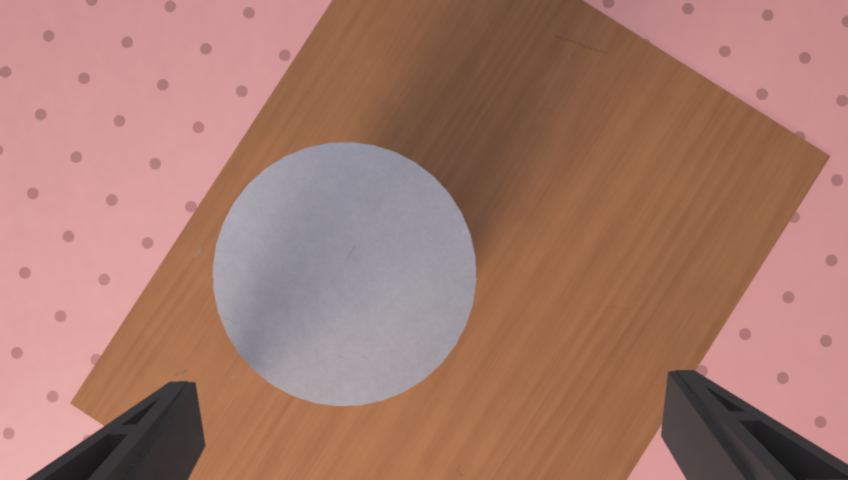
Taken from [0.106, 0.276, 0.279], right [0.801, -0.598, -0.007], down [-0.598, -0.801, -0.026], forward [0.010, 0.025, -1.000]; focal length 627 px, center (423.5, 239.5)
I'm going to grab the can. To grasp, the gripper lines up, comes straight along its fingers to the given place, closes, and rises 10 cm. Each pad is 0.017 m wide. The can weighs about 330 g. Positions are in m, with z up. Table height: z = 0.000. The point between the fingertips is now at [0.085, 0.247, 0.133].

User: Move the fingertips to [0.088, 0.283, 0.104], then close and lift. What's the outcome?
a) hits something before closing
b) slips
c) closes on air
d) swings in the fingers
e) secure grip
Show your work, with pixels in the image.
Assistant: Open fingertips: [172, 279] and [556, 270]
Their height above the table: 0.104 m
Way in: clear.
The fingers overlap it by 0.022 m from their tips.
Width at the pads: 0.065 m
Once gripped, the pads press on it head-on.
Weight: about 330 g
Center of mass: [367, 268]
The pads can hold that.
Answer: e

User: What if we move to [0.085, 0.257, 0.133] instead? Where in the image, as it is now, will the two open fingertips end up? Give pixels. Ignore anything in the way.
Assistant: [176, 379] and [637, 369]

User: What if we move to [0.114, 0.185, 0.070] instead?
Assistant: [451, 465] and [777, 458]

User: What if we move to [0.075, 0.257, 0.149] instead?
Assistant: [105, 423] and [625, 412]

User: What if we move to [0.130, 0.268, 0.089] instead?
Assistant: [332, 235] and [685, 226]

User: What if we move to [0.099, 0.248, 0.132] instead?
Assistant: [249, 375] and [708, 365]

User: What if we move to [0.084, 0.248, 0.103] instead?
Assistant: [236, 388] and [619, 380]

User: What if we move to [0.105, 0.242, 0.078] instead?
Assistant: [322, 347] and [658, 339]
